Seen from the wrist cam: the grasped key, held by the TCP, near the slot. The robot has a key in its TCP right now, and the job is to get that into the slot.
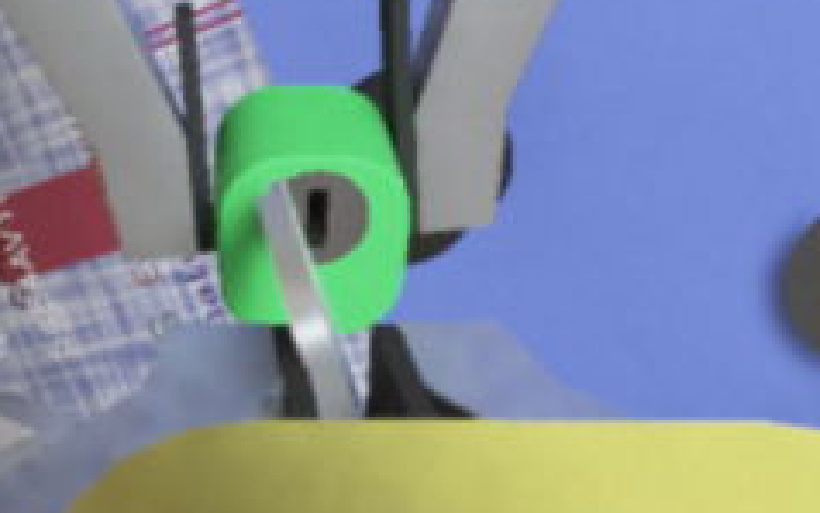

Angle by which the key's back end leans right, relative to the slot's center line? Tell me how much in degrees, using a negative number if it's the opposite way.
+3

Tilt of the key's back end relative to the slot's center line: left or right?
right

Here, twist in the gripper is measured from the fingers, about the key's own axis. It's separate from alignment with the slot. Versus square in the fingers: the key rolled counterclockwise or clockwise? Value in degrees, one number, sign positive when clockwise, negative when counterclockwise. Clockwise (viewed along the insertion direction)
-21

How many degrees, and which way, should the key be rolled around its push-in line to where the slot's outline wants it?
21° clockwise.

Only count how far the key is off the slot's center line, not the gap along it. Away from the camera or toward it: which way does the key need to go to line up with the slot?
away
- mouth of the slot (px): (316, 218)
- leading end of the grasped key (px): (280, 194)
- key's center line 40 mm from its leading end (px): (333, 382)
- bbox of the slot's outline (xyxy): [304, 188, 329, 247]
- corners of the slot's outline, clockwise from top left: (308, 188), (329, 189), (325, 247), (304, 247)
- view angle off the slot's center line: 28°
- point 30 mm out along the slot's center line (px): (342, 351)
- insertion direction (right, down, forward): [0.01, -0.55, 0.83]

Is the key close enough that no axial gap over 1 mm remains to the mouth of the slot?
no
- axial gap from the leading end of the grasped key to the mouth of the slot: 0.36 cm
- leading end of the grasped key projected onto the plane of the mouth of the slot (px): (278, 180)
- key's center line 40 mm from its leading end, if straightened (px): (309, 384)
